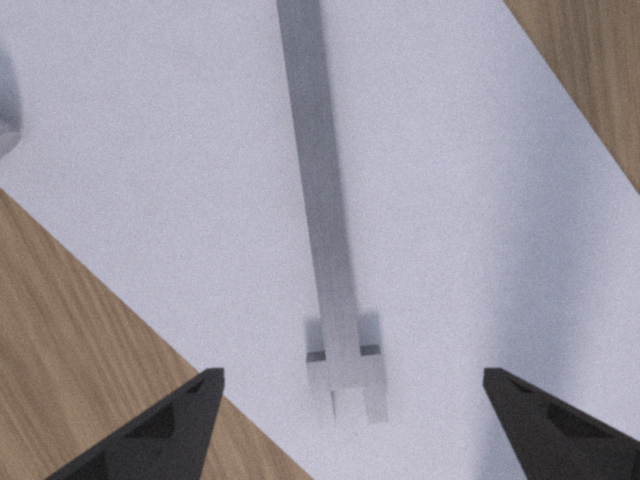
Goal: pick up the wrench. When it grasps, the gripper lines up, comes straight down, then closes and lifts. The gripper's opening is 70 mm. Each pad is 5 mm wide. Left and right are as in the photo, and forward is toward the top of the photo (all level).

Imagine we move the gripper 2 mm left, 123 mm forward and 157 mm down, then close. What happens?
It swings in the fingers, since they grip too far from its center of mass.

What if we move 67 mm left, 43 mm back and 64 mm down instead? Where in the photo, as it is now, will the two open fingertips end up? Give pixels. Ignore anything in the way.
(104, 383) and (266, 383)

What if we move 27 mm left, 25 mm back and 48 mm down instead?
(181, 365) and (363, 365)

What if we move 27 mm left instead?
(123, 376) and (382, 376)

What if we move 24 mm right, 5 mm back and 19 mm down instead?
(313, 356) and (535, 356)

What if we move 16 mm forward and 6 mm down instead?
(225, 312) and (480, 312)

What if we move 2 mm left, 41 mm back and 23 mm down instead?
(239, 445) and (442, 444)

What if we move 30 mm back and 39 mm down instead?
(249, 391) and (438, 391)
